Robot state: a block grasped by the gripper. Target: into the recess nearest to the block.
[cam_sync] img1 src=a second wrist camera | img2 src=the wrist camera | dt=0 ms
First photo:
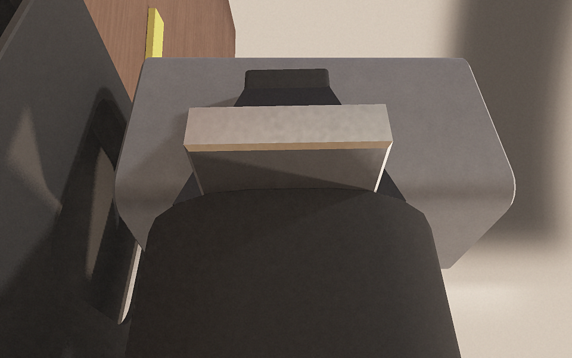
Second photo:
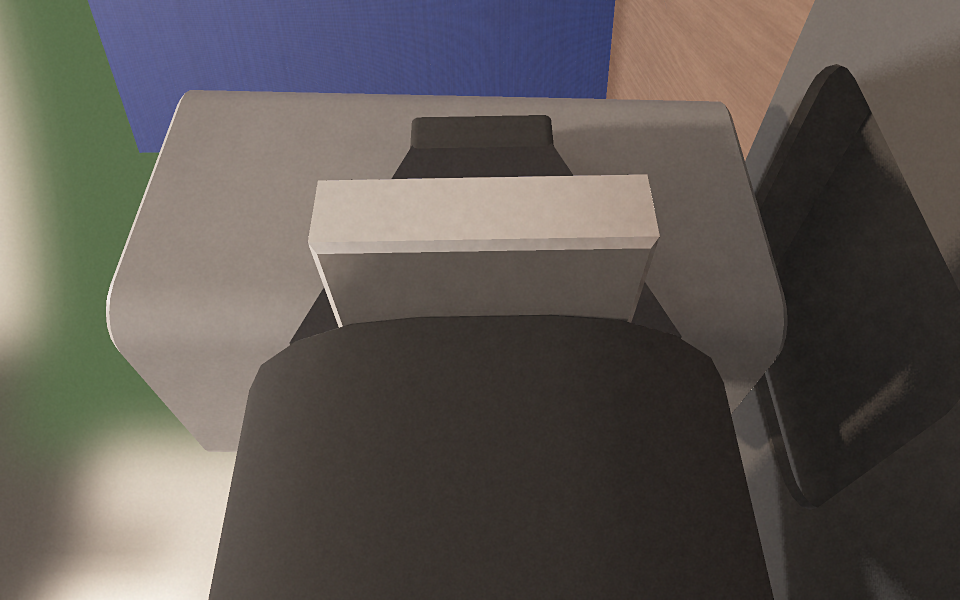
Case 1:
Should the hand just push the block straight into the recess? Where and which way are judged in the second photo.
Not yet. Tilt the block's rear end 2° toward the bottom of the picture, pivoting on its leading end. Move the block 13.7 mm to the near side. Then slide it straight in.

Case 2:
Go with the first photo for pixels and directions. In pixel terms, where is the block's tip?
(153, 170)

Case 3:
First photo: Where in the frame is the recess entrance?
(118, 215)

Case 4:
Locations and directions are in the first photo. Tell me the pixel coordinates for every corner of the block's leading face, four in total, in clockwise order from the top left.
(145, 51), (179, 154), (160, 276), (107, 198)

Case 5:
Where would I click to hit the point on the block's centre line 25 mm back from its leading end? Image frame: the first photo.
(239, 169)

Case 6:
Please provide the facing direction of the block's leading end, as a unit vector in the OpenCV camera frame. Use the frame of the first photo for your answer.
[-1.00, 0.01, -0.03]

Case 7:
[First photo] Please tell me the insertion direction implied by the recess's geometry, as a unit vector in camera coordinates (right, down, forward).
[-1.00, 0.01, 0.01]

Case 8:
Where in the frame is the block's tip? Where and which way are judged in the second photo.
(707, 287)

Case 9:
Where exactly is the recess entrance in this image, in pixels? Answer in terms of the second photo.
(812, 297)

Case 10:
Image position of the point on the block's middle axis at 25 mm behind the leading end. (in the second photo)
(566, 285)

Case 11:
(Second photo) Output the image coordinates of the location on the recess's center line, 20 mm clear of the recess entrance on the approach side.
(684, 300)

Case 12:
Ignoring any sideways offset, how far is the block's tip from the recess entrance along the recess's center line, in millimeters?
11.9 mm

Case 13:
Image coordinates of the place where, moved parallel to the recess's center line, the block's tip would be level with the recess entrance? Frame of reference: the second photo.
(774, 286)

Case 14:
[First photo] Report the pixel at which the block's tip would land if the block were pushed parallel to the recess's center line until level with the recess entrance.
(112, 170)
